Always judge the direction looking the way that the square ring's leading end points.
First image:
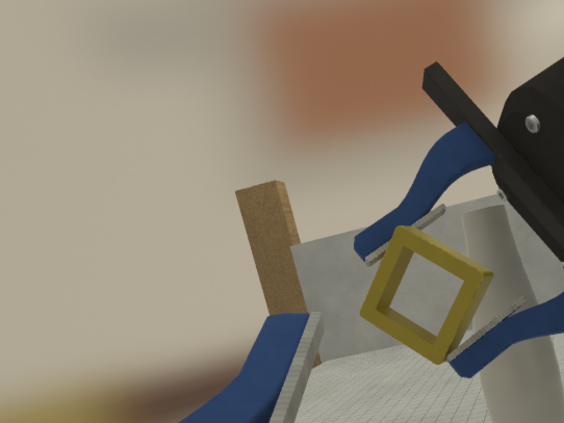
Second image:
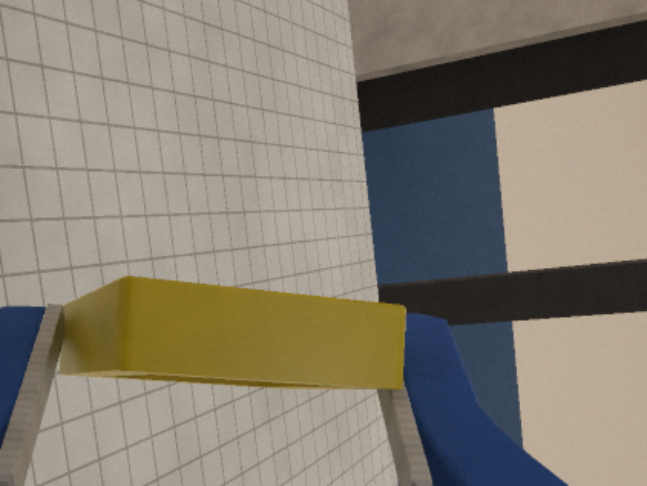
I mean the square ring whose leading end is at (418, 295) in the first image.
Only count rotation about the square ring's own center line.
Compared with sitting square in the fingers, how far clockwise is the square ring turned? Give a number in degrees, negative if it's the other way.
20
